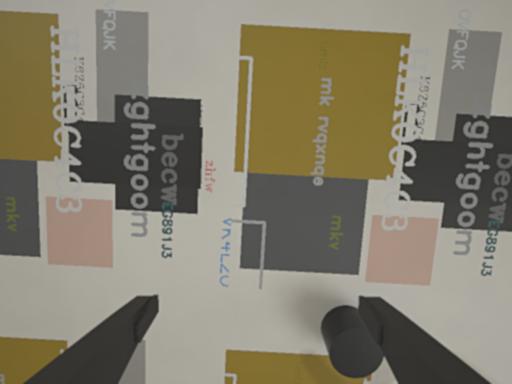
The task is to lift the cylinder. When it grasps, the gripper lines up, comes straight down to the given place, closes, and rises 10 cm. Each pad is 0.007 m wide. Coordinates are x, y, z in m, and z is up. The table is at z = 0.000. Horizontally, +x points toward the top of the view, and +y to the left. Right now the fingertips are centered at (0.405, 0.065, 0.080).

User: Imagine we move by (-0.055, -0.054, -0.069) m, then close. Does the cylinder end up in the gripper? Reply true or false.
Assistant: true

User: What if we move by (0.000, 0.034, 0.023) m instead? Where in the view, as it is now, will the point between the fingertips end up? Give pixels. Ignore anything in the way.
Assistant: (138, 340)

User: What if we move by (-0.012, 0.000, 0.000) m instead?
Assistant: (258, 334)

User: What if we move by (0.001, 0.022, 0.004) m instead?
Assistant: (194, 306)

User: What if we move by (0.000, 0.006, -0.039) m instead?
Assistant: (245, 263)

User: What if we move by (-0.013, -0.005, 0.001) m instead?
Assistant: (271, 341)

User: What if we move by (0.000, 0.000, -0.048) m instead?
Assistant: (258, 257)

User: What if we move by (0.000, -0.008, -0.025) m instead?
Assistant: (277, 275)

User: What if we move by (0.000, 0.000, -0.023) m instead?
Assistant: (258, 277)
